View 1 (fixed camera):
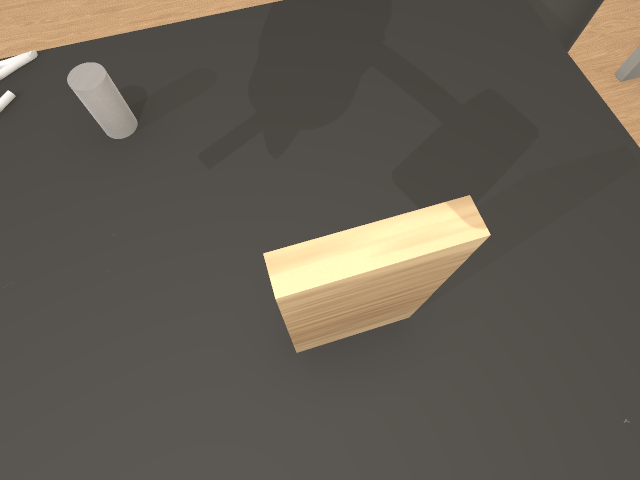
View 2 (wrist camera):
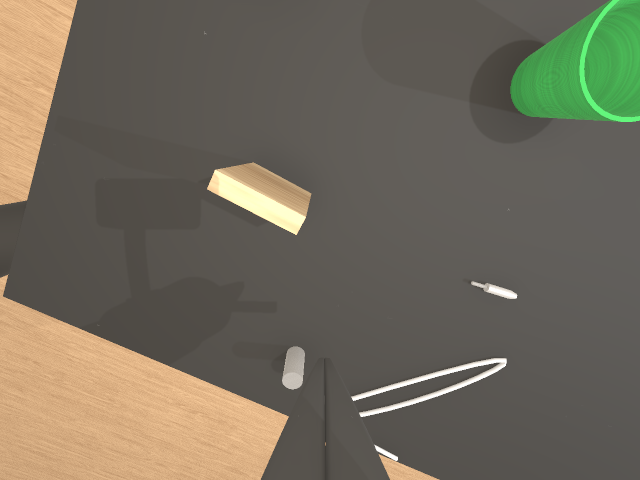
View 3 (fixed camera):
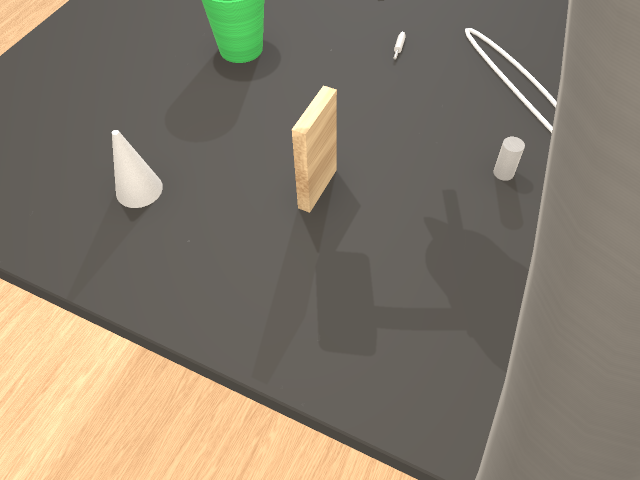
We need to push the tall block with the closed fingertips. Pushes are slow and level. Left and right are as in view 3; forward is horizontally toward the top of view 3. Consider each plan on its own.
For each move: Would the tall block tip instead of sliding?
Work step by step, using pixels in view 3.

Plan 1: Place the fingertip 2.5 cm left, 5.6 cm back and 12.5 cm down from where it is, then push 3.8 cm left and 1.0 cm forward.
Center of mass: (316, 152)
Path: (350, 149) to (312, 143)
The push is 6.9 cm up, and the edge of the base is 0.7 cm past the center of mass.
Tipping takes table friction over about 0.1, and most tables have more.
Answer: Yes

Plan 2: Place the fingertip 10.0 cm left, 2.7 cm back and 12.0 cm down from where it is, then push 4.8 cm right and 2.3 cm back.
Center of mass: (316, 152)
Path: (275, 126) to (323, 142)
The push is 7.4 cm up, and the edge of the base is 0.7 cm past the center of mass.
Tipping takes table friction over about 0.1, and most tables have more.
Answer: Yes
